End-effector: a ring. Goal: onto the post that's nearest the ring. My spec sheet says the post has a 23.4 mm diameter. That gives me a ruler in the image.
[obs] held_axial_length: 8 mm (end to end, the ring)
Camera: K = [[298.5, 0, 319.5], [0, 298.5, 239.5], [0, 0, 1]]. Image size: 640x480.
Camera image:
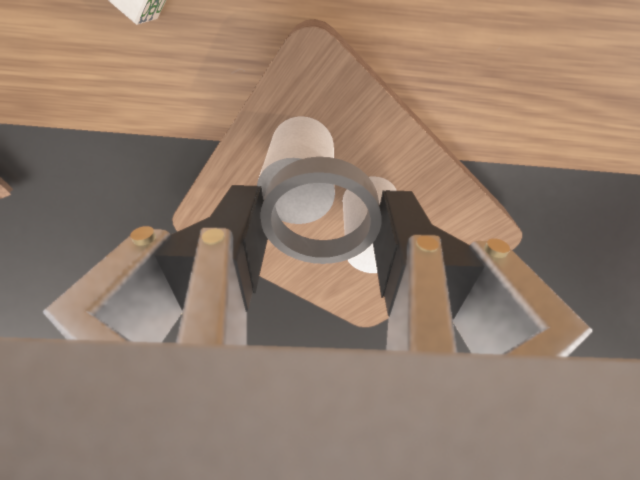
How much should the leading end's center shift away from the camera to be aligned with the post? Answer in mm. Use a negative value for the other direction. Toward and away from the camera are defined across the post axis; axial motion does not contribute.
-3
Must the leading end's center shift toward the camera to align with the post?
yes
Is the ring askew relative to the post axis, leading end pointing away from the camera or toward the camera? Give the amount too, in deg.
toward, 3°
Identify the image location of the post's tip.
(295, 193)
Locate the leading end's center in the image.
(321, 207)
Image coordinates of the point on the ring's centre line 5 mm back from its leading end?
(320, 217)
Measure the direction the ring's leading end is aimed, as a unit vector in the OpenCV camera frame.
[0.04, -0.70, 0.71]
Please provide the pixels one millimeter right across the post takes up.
3.3
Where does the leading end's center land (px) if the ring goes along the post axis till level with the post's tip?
(321, 204)
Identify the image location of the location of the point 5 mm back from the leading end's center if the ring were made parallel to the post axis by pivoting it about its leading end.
(321, 217)
